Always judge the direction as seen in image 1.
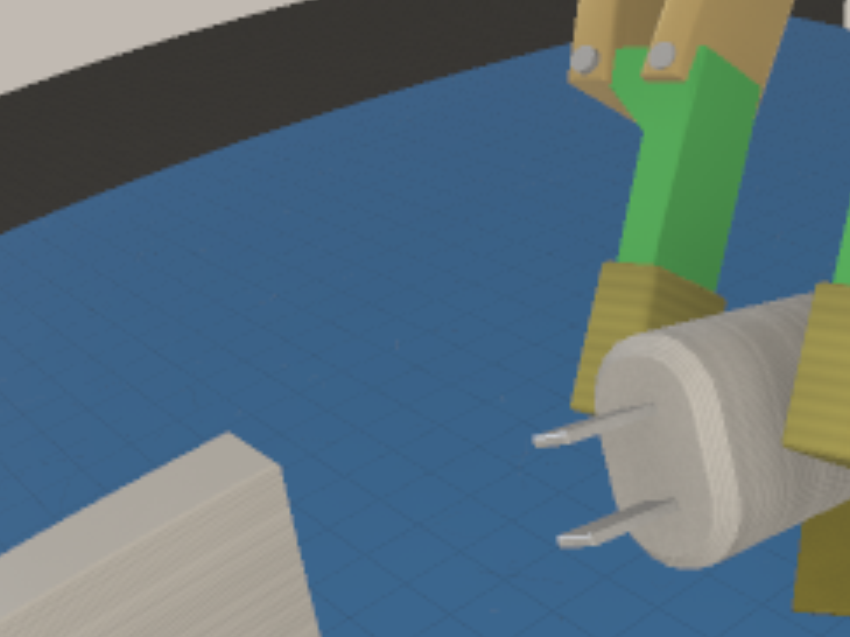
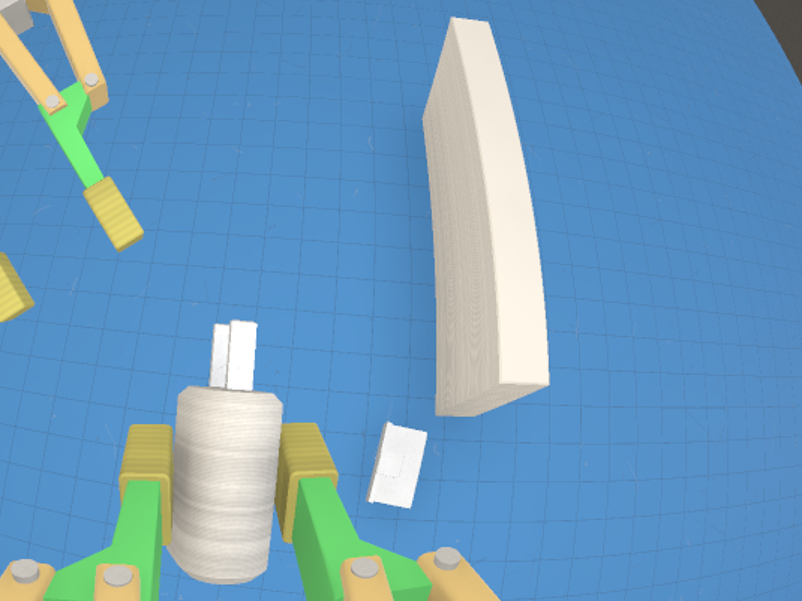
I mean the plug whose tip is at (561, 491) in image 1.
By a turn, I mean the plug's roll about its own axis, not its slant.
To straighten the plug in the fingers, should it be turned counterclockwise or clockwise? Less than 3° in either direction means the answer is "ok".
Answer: Clockwise
